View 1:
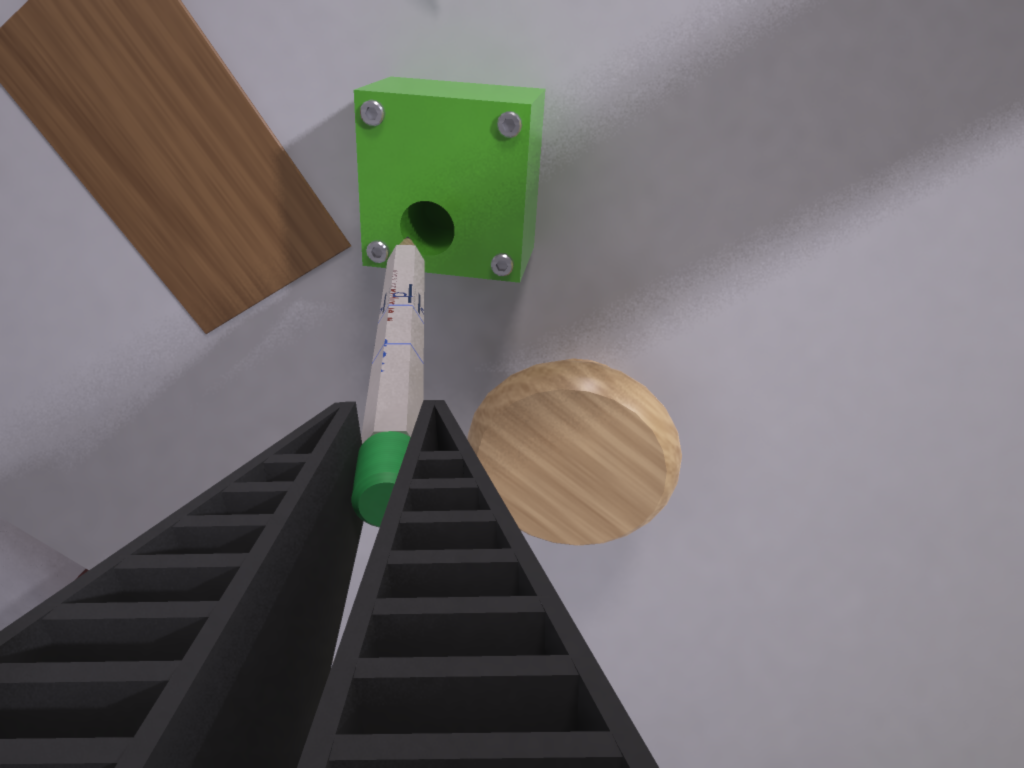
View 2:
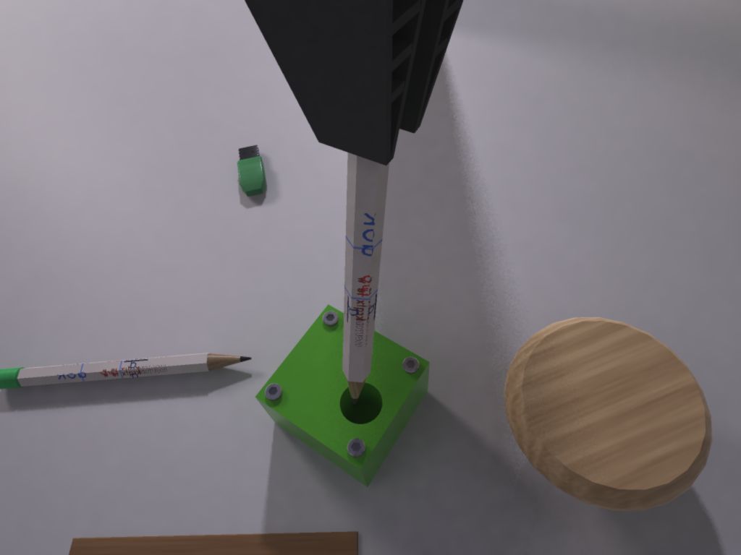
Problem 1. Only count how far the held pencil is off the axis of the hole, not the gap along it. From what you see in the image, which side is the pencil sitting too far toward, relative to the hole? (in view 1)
The left
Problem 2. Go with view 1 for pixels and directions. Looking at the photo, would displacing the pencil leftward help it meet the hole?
No
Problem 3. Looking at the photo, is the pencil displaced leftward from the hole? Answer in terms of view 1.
Yes
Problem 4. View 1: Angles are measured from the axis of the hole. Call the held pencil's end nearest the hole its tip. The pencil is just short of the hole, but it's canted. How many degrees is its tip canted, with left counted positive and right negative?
+14.7°
